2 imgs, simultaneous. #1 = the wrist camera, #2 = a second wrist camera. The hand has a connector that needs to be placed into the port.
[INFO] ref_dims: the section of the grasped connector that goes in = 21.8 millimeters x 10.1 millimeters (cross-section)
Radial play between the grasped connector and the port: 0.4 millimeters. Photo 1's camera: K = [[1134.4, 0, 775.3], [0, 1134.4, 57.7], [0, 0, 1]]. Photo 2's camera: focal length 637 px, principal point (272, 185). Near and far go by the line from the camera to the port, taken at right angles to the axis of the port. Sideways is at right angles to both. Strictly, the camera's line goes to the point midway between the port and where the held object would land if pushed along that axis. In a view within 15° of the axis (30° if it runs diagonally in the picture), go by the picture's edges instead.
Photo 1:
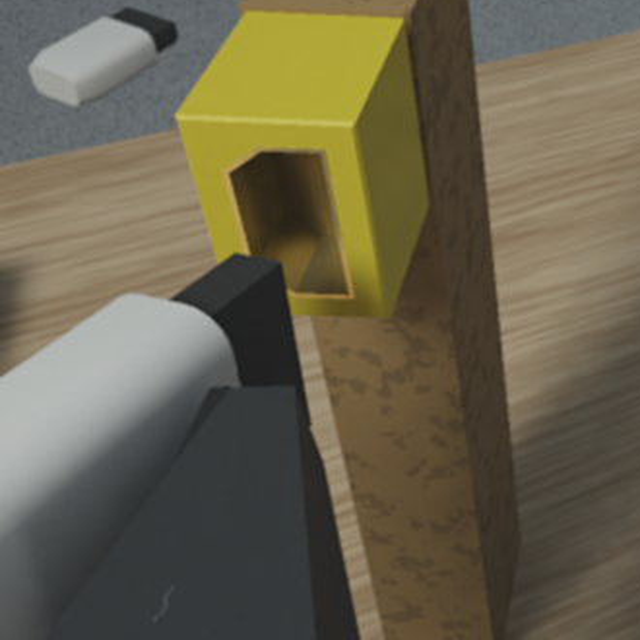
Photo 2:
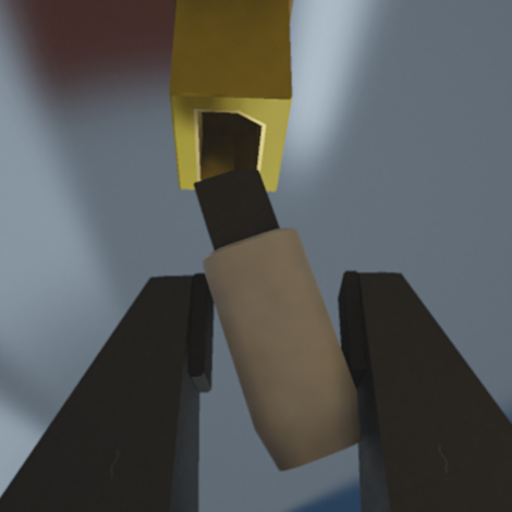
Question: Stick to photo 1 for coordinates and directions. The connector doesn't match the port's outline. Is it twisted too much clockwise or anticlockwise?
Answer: anticlockwise
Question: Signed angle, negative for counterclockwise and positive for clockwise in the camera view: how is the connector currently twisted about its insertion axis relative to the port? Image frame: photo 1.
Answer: -5°
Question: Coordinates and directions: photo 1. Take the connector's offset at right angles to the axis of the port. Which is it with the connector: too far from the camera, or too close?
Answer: Too far from the camera, 5.0 mm.
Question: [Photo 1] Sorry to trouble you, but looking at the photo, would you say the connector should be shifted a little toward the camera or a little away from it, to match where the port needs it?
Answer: toward
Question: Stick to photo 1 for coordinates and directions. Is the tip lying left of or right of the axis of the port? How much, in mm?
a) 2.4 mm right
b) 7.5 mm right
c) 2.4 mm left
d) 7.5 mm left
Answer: a
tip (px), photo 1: (261, 336)
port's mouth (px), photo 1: (288, 225)
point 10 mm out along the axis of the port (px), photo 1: (258, 287)
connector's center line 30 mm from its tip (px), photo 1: (22, 534)
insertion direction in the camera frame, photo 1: [-0.02, -0.56, 0.83]
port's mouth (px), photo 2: (229, 149)
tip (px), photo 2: (228, 193)
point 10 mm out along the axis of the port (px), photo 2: (228, 198)
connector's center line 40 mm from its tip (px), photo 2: (314, 445)
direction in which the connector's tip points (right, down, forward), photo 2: [-0.33, -0.90, 0.28]
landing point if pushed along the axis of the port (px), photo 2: (230, 131)
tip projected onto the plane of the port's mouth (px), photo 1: (296, 259)
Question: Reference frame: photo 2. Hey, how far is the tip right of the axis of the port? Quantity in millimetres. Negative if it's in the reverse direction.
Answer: 0.1
